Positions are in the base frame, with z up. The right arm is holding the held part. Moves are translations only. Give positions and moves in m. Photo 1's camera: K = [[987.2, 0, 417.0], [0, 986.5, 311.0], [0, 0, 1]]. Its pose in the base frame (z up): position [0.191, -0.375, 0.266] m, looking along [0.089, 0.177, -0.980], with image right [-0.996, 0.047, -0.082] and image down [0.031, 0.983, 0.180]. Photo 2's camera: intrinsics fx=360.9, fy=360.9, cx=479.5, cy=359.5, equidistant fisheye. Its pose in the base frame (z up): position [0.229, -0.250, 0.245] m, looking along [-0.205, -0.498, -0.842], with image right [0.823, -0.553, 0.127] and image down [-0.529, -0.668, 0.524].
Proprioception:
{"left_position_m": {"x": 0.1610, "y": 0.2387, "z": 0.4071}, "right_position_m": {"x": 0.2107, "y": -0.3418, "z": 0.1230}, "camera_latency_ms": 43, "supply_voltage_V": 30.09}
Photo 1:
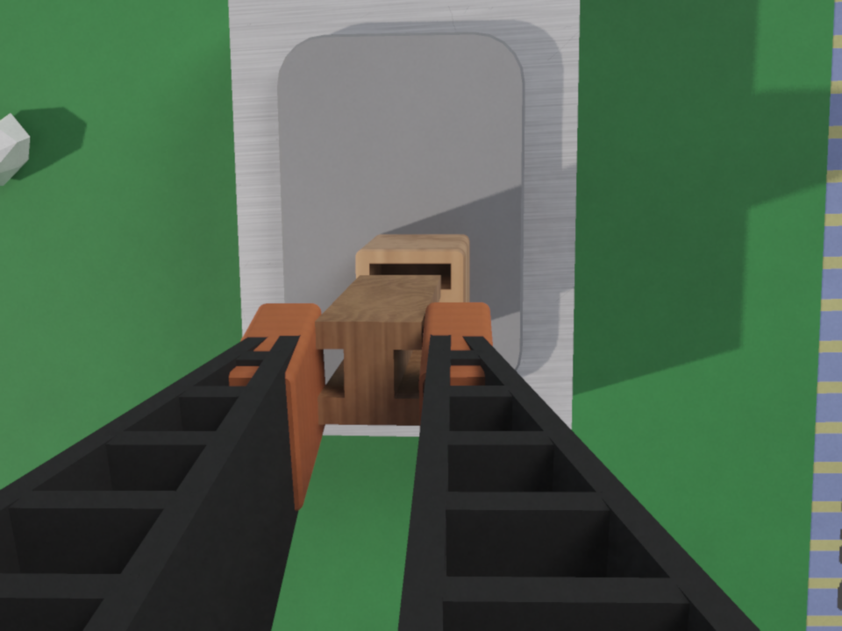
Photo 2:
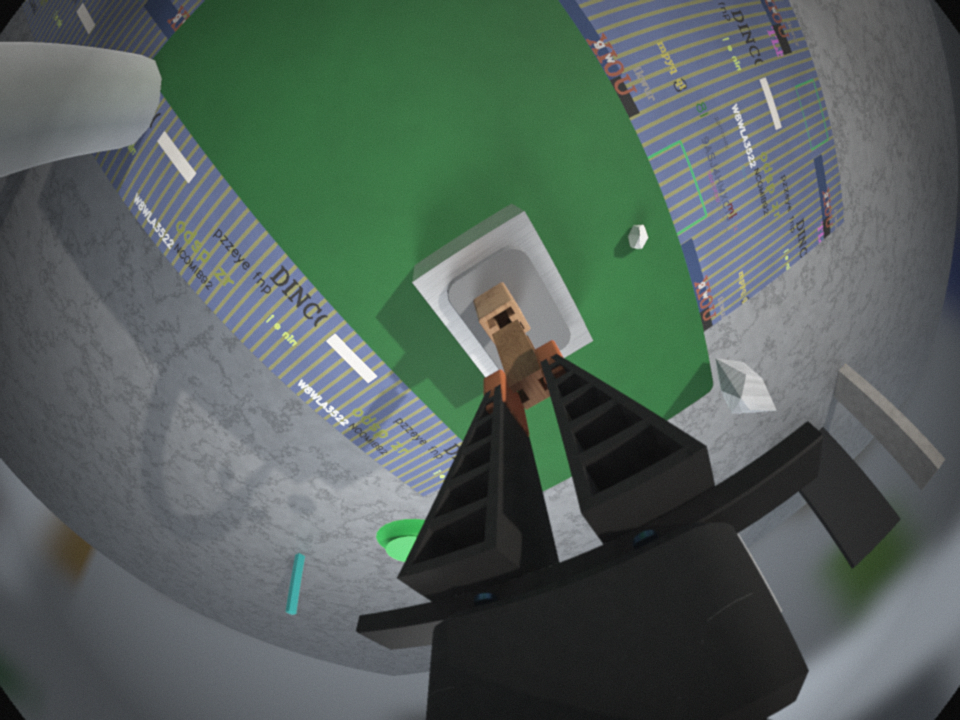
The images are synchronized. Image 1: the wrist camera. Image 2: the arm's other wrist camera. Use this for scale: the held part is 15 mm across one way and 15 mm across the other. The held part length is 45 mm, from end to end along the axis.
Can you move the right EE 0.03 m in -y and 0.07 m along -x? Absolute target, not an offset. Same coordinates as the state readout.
{"x": 0.1407, "y": -0.3718, "z": 0.1230}
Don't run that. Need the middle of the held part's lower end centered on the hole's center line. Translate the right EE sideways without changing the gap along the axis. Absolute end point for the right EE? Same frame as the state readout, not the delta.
{"x": 0.2101, "y": -0.3414, "z": 0.1230}
